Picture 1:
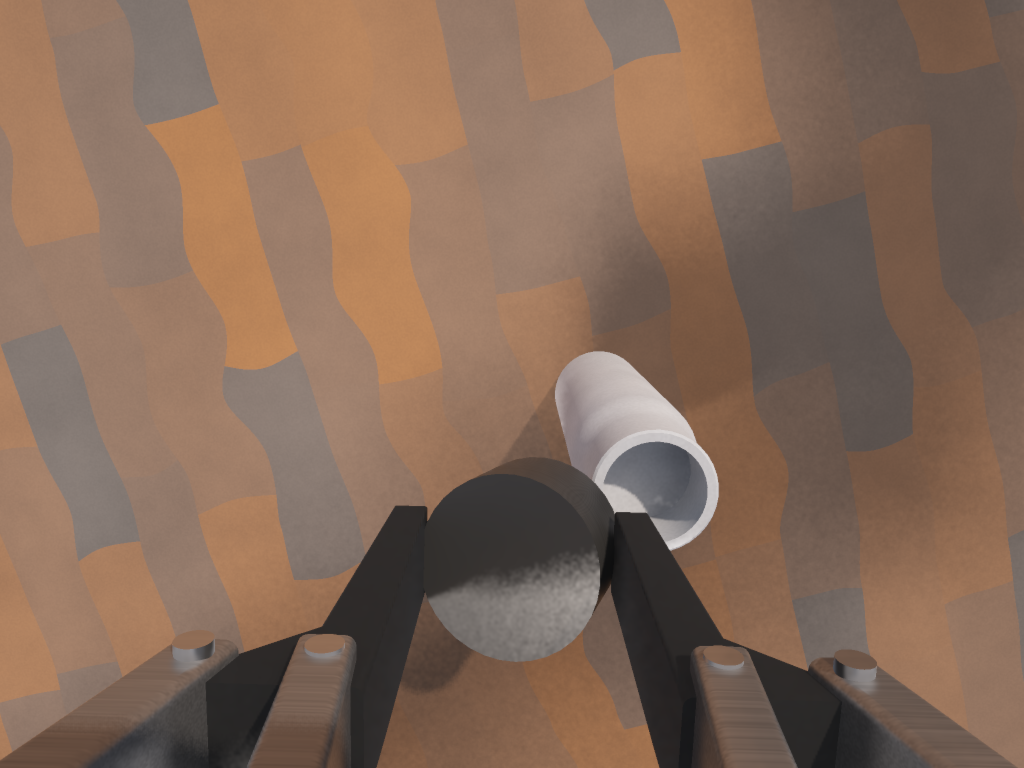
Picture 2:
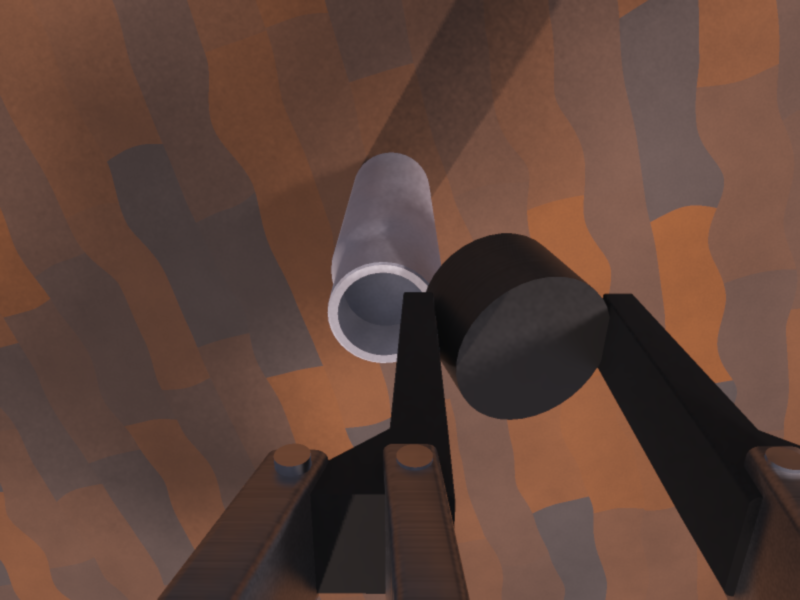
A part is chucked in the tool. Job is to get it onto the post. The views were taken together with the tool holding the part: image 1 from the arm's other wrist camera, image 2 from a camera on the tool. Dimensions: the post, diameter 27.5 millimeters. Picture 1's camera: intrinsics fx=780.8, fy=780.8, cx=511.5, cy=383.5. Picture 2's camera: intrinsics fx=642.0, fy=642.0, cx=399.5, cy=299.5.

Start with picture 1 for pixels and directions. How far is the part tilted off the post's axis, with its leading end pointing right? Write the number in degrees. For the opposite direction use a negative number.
14.5
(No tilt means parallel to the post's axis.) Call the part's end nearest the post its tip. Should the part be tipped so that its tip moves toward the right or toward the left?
Its tip should move toward the left.
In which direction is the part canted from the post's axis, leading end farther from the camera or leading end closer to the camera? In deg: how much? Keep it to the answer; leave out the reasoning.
farther, 11.1°
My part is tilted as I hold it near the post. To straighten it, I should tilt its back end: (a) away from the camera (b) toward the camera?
a
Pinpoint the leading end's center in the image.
x=538, y=539
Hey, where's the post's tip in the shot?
x=655, y=492
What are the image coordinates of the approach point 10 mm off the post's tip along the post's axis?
x=663, y=507
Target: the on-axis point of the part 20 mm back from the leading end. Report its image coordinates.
x=508, y=566
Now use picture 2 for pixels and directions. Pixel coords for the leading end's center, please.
x=491, y=301
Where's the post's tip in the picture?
x=383, y=315
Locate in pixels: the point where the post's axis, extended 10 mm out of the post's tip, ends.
x=382, y=333
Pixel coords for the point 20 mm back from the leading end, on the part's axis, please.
x=532, y=348
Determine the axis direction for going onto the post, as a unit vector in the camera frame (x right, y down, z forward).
[0.00, -0.41, 0.91]
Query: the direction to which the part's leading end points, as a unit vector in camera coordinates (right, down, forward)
[-0.29, -0.48, 0.83]
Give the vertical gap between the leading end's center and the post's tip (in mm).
8.8 mm
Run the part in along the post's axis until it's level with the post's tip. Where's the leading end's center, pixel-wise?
x=486, y=286
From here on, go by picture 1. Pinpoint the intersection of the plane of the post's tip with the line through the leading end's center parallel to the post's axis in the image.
x=537, y=524
